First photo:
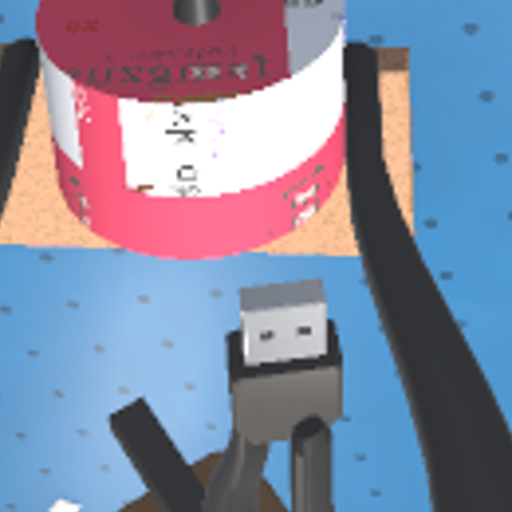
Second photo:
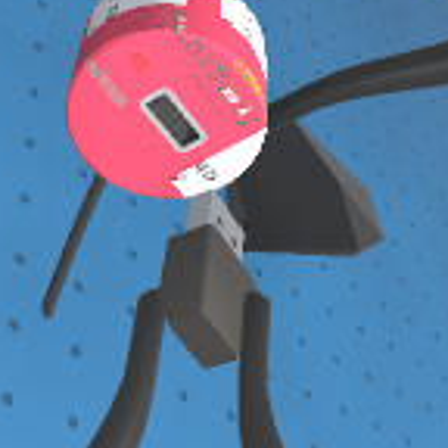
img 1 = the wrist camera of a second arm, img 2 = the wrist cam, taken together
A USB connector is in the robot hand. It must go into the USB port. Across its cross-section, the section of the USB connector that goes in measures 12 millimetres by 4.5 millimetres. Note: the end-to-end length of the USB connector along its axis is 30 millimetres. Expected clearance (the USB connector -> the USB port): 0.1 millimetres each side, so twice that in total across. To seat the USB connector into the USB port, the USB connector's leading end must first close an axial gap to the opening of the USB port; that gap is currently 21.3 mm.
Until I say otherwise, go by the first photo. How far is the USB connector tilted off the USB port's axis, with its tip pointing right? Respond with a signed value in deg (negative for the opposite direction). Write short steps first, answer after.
Tip at (282, 294)
30 mm back along its center line: (285, 421)
If it were straight, that would be at (285, 432)
The difference has a component of 0.4 px right
At about 6.47 px/mm, that's 0.4 / 6.47 = 0.1 mm
Its rear end leans asin(0.1 / 30) = 0° that way
Answer: 0

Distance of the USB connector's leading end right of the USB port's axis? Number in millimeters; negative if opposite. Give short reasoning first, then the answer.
Tip at (282, 294), USB port at (206, 162)
Gap along the axis ≈ 21.3 mm
Pushed straight in, it lands at (279, 181)
Its miss has a component of 72.3 px right
Scale that way ≈ 7.45 px/mm
Offset = 72.3 / 7.45 = 9.7 mm
Answer: 9.7

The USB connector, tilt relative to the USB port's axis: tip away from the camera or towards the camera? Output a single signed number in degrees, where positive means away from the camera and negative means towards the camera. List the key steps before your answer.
Tip at (282, 294)
30 mm back along its center line: (285, 421)
If it were straight, that would be at (285, 432)
The difference has a component of 10.7 px away from the camera
At about 5.63 px/mm, that's 10.7 / 5.63 = 1.9 mm
Its rear end leans asin(1.9 / 30) = 4° that way, so its tip points towards the camera
Answer: -4

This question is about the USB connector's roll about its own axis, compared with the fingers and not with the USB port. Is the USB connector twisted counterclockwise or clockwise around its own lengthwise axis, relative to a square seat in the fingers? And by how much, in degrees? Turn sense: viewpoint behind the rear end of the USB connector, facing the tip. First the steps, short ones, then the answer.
Across its tip, its midline runs from (240, 299) to (324, 289)
Square in the fingers, that would run from (246, 314) to (316, 274)
So it's rolled about 26° counterclockwise
Answer: 26° counterclockwise

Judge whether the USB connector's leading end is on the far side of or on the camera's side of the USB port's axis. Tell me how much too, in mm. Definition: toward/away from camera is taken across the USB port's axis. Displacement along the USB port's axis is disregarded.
4.4 mm to the camera's side

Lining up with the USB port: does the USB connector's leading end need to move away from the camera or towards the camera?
away
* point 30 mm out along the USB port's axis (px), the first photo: (216, 316)
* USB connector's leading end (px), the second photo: (218, 214)
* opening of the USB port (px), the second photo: (173, 121)
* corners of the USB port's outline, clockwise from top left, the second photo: (145, 104), (165, 92), (201, 137), (181, 148)
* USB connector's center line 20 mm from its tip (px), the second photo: (208, 295)
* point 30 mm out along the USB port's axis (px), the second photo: (163, 220)
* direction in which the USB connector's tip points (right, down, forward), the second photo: [0.06, -0.63, 0.77]
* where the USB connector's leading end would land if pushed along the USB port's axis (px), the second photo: (220, 145)
